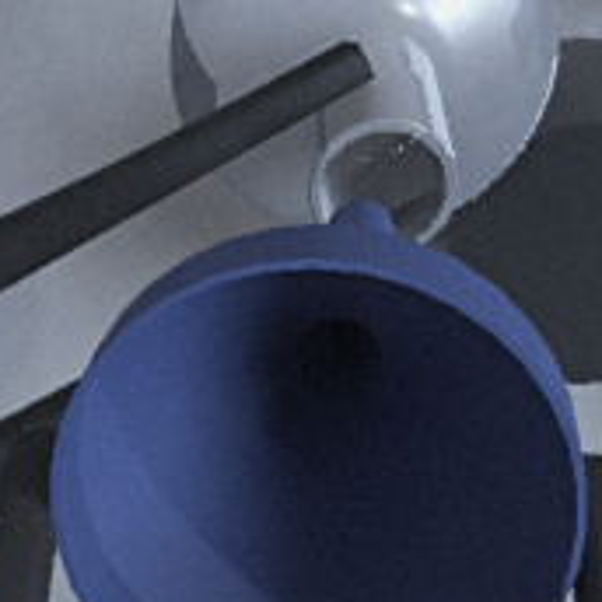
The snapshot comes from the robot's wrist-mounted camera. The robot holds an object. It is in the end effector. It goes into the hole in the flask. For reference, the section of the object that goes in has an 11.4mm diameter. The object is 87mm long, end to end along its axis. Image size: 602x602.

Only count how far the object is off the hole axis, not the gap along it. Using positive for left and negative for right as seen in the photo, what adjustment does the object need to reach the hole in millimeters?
-3.9 mm
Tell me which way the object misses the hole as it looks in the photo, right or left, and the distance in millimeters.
Left, 3.9 millimeters
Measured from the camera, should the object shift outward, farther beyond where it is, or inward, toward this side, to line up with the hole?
Outward
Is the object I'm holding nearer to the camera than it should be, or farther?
It's nearer than it should be.
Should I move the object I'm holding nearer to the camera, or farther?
I should move it farther.
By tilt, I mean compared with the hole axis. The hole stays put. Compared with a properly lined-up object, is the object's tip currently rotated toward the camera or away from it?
The tip is rotated 11° away from the camera.
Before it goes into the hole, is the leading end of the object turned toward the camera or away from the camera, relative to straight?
away
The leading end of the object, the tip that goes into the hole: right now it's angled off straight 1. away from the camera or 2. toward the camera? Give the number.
1
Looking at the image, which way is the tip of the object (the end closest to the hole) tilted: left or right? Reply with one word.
right
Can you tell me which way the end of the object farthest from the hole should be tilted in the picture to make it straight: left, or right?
Right
